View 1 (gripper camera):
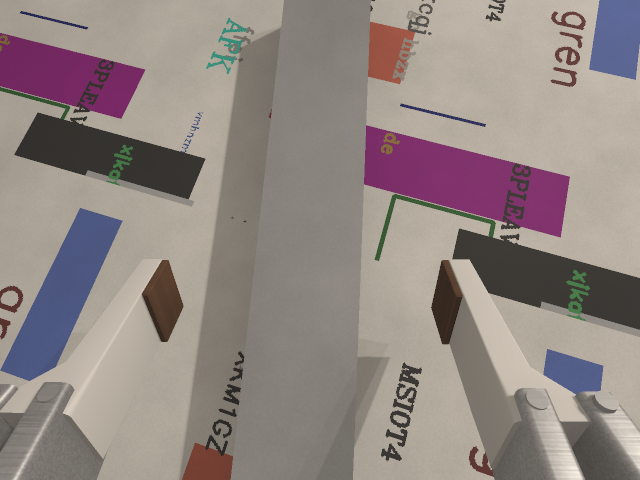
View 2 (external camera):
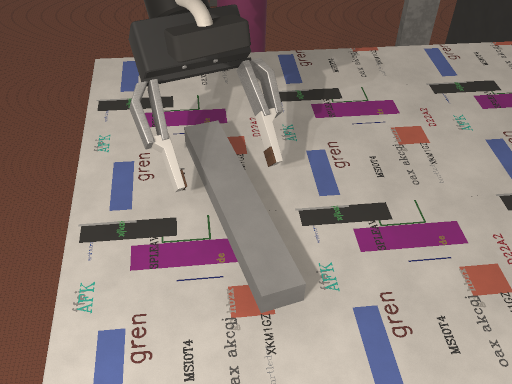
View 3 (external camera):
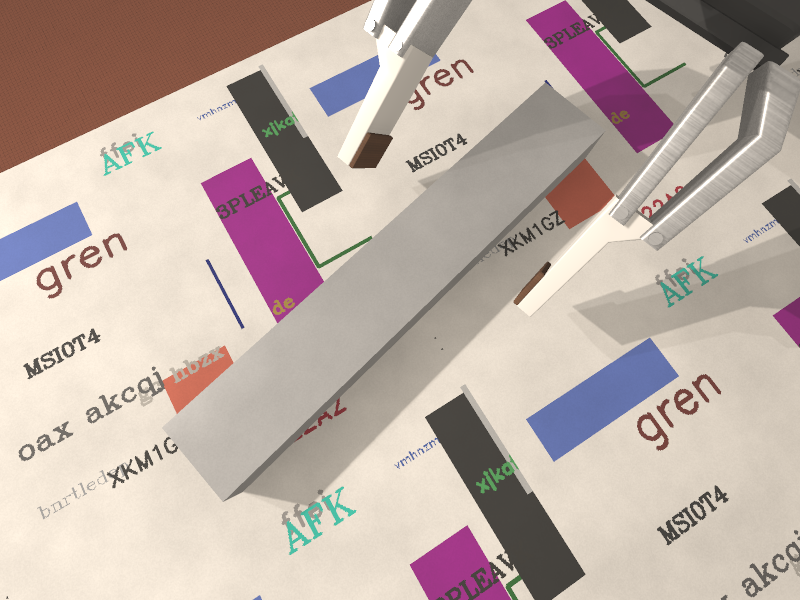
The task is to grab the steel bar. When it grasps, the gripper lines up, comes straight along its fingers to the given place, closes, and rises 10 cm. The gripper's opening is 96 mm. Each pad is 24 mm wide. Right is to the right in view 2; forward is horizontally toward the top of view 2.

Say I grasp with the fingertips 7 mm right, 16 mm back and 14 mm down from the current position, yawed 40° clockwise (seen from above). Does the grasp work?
No.
